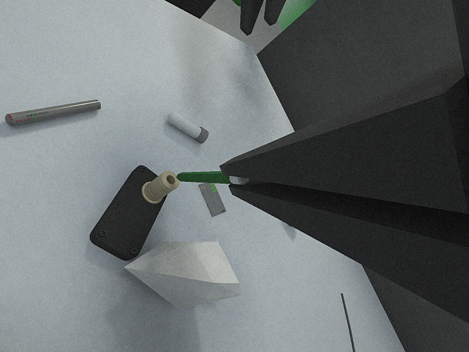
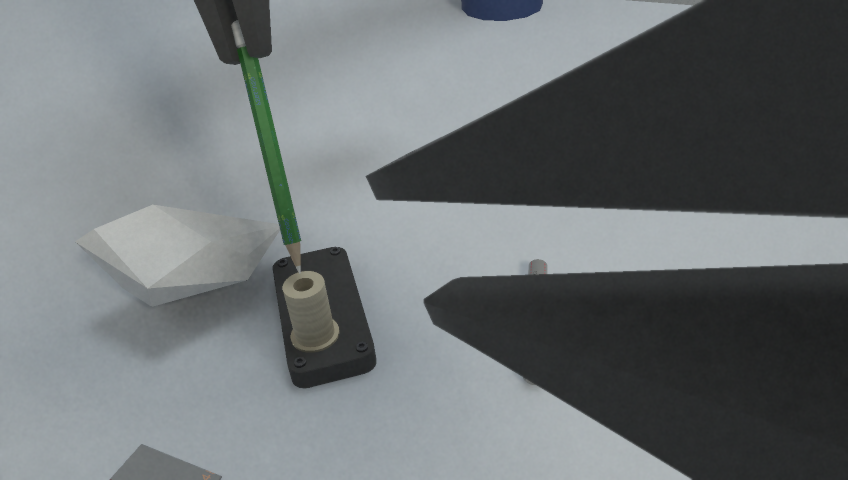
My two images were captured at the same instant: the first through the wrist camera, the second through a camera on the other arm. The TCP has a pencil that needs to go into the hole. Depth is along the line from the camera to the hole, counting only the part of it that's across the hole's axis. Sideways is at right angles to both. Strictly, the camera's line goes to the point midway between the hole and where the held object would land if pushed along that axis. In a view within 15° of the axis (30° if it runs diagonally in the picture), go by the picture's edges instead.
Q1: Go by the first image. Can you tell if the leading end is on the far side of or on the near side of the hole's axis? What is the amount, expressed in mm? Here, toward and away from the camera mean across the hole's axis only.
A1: 0 mm

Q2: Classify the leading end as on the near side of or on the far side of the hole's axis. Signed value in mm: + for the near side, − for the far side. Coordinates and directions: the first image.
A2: 0

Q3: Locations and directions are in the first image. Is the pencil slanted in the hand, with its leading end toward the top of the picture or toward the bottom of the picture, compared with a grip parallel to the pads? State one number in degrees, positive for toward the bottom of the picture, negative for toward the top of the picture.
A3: 0

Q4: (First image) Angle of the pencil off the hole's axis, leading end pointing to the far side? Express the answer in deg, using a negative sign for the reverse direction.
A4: 29

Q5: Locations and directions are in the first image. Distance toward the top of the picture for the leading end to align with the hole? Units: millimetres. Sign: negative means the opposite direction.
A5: 0

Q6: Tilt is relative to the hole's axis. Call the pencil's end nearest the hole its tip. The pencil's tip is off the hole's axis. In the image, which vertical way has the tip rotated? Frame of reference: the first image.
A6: Up

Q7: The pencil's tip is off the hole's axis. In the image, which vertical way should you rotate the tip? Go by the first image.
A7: Down
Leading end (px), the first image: [175, 176]
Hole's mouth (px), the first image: [170, 179]
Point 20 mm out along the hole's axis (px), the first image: [185, 169]
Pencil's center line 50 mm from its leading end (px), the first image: [200, 177]
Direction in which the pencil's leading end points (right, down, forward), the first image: [-0.53, 0.00, 0.85]
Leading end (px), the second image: [299, 273]
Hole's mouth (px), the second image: [303, 284]
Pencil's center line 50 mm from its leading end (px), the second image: [271, 154]
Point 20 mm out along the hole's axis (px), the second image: [294, 247]
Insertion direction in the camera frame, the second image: [0.08, 0.79, 0.61]
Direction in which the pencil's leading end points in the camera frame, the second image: [0.21, 0.97, 0.12]
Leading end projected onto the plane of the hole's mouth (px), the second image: [302, 284]
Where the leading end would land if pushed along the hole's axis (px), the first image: [171, 179]

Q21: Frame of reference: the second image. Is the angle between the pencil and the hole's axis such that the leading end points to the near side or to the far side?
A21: Near side

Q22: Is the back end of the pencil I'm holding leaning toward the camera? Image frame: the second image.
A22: No.
